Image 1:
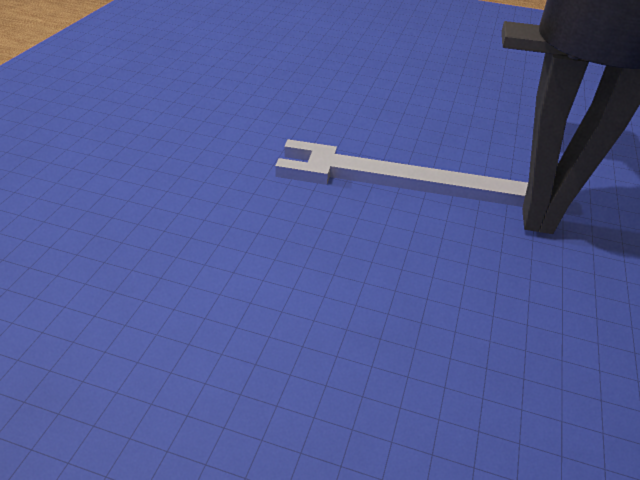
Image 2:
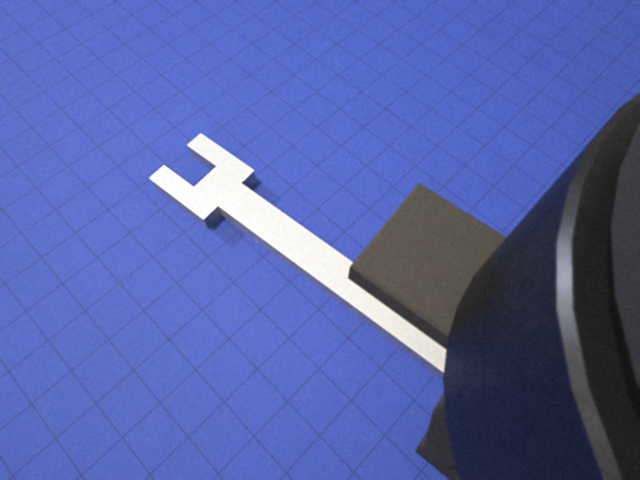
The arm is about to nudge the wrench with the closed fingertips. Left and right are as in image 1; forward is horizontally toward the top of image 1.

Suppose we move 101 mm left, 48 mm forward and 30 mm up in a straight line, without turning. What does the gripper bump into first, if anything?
Nothing
